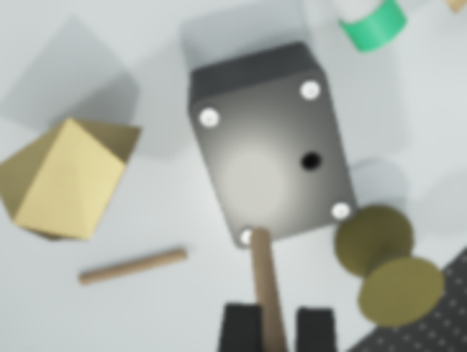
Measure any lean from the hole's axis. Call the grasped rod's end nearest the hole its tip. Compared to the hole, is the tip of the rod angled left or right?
Right.
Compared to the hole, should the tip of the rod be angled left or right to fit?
Left.
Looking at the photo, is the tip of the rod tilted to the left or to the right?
To the right.
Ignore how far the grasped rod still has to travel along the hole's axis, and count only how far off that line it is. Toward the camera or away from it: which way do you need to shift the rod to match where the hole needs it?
Away
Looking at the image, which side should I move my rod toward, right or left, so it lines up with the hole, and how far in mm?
Right, 17.3 mm
